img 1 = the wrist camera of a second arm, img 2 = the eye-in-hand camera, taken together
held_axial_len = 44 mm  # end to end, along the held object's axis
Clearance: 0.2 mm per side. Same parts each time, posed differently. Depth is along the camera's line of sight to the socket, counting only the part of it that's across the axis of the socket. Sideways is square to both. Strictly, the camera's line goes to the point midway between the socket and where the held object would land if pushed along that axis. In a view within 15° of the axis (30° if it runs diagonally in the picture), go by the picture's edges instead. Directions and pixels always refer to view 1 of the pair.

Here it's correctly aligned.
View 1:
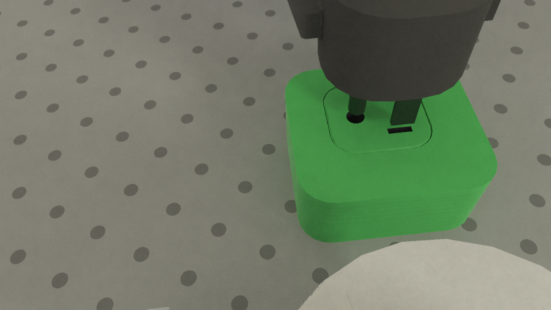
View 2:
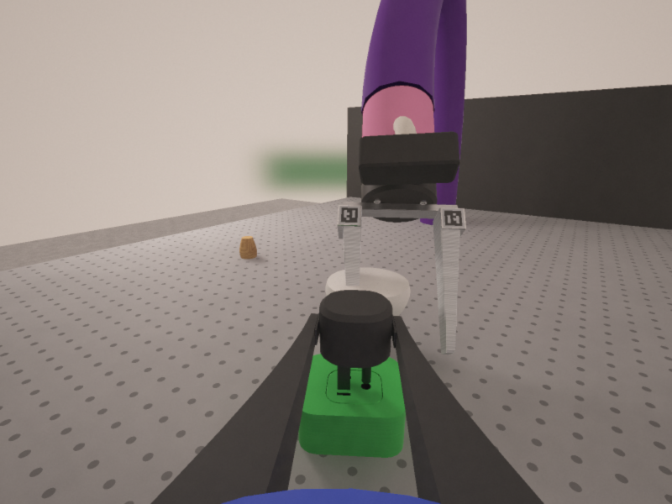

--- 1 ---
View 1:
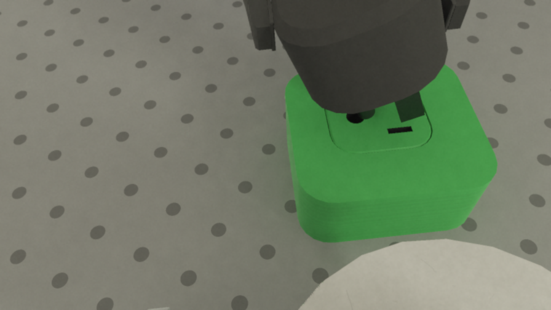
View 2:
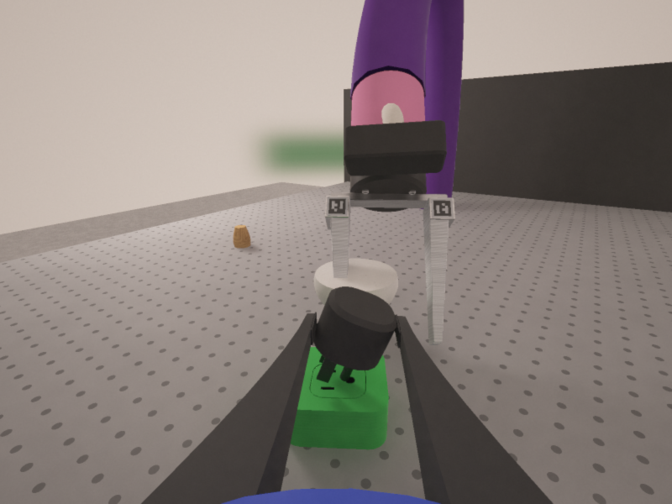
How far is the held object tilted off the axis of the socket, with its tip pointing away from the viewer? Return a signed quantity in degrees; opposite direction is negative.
8
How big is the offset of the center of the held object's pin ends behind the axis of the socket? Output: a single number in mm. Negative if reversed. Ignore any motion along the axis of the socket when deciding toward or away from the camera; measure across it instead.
1.1
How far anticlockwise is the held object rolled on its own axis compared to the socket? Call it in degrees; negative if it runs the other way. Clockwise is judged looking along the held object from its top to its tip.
0
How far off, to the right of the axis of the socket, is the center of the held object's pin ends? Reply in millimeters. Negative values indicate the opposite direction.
2.6

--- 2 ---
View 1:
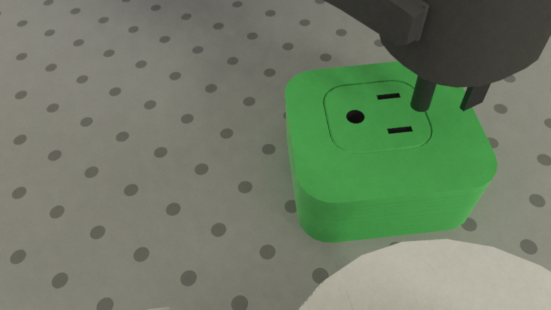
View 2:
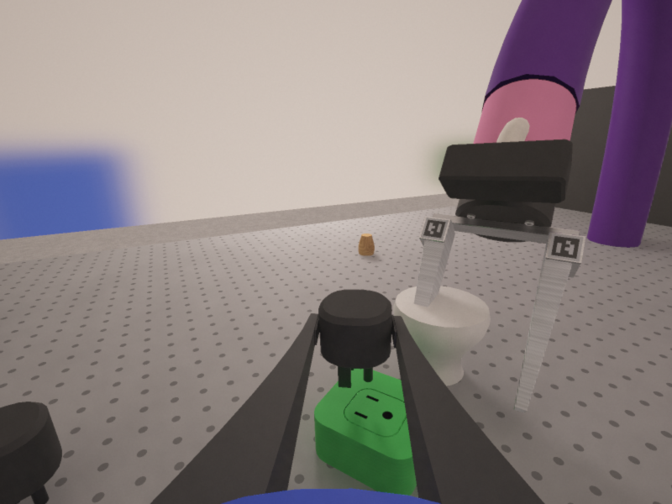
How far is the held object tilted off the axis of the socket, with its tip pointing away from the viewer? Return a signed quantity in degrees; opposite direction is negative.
-2
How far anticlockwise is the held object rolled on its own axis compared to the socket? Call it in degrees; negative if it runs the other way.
23
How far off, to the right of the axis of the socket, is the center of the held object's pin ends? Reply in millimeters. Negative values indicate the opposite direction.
14.3

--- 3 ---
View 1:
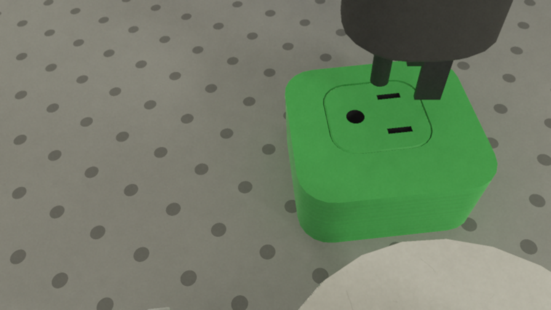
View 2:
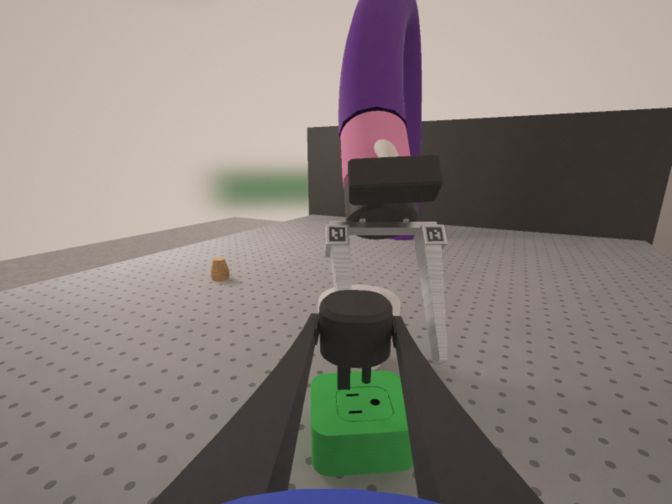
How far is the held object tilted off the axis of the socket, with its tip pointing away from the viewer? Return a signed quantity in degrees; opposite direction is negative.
-3
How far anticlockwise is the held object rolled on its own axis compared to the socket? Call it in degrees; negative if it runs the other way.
-8
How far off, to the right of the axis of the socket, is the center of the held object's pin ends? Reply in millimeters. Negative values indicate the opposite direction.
4.7

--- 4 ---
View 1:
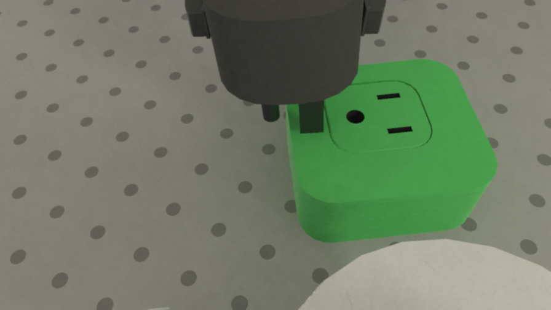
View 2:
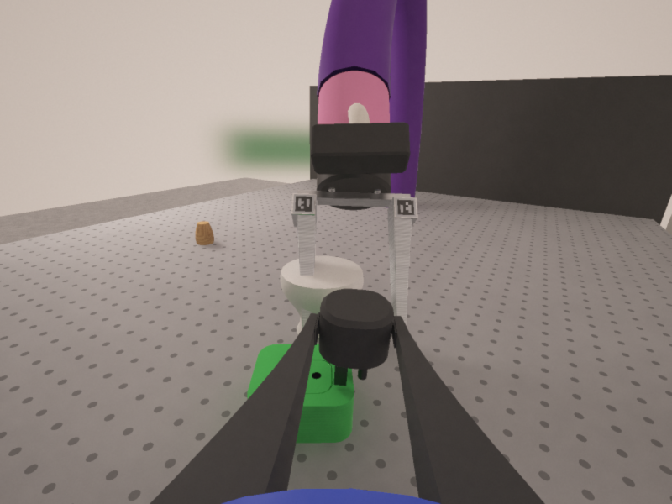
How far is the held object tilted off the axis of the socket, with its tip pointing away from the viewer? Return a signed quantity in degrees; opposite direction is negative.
-3
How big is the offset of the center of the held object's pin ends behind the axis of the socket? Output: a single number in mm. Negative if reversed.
-3.9
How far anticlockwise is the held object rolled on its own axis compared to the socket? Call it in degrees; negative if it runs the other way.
-5
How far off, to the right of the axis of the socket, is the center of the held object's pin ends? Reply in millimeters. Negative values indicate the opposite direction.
-23.2
